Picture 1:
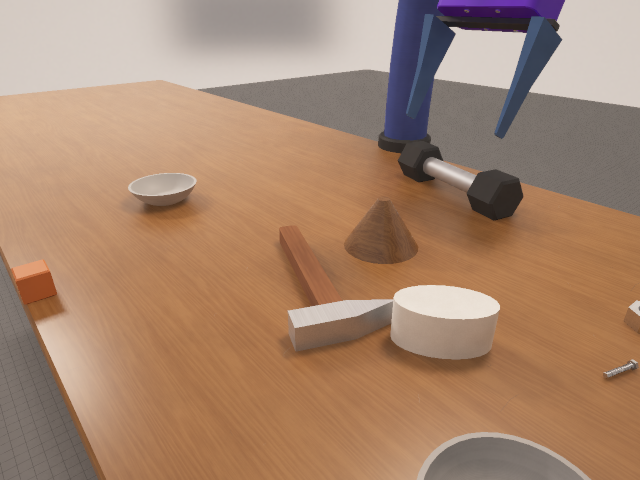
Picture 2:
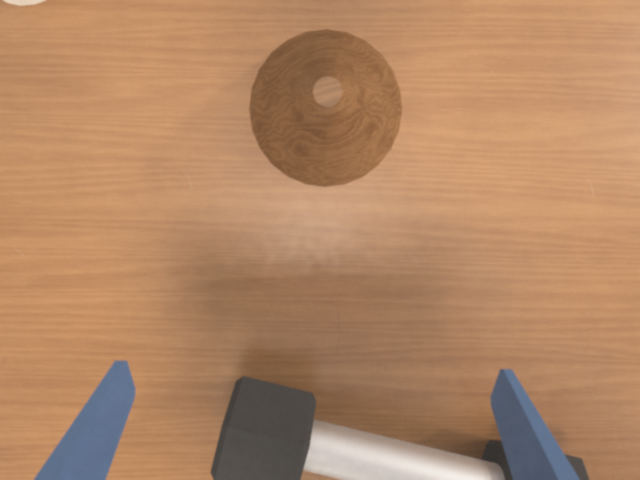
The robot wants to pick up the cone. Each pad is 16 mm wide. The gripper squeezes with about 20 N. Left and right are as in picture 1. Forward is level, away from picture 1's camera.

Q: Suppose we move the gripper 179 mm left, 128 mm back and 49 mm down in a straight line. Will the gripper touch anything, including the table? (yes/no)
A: no
